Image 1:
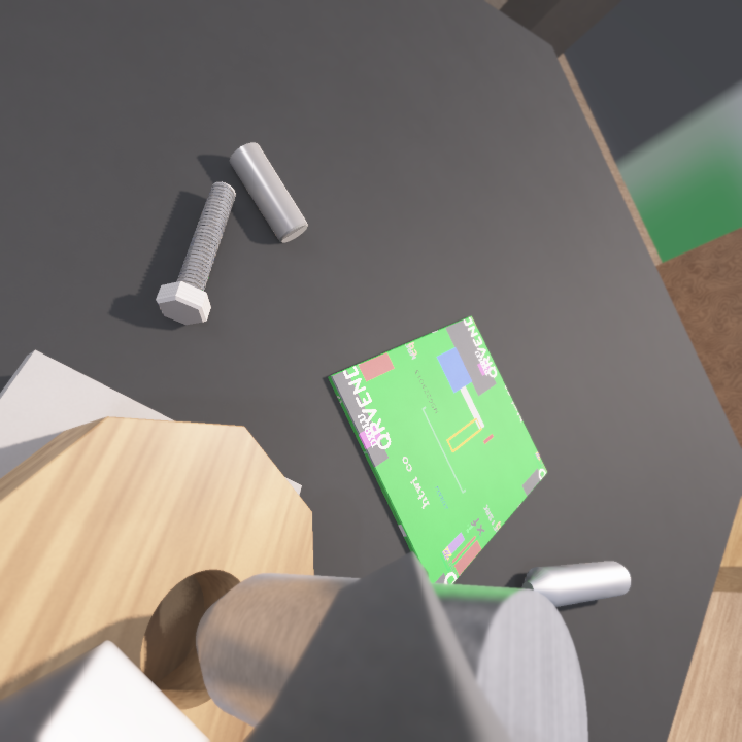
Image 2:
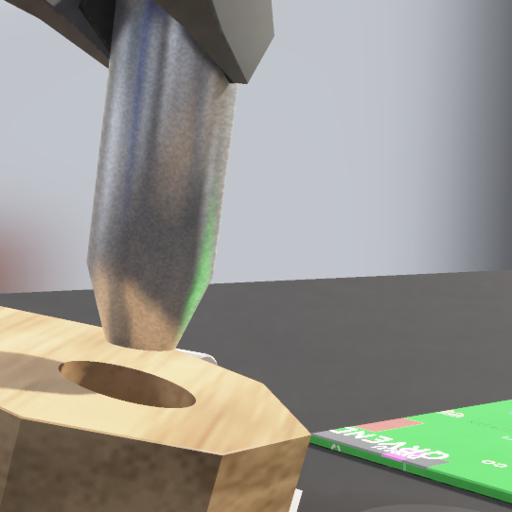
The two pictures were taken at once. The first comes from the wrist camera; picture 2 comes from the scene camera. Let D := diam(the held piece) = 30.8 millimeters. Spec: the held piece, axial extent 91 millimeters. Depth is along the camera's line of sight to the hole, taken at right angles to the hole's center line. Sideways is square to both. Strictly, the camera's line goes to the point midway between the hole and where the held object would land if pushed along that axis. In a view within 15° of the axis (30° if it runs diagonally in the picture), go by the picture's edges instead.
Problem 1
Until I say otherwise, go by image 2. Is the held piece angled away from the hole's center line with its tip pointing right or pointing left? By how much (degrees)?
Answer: 7° right
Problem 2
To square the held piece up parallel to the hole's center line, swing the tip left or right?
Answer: left
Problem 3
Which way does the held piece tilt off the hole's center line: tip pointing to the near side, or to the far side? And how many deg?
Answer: 1° to the near side
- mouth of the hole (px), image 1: (202, 635)
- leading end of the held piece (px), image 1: (226, 631)
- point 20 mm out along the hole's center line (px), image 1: (244, 647)
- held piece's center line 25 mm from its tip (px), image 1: (276, 644)
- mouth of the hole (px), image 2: (127, 383)
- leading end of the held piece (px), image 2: (140, 343)
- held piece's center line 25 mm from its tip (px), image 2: (153, 242)
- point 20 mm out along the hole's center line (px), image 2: (147, 305)
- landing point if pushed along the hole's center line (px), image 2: (130, 382)
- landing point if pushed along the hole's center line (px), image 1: (206, 626)
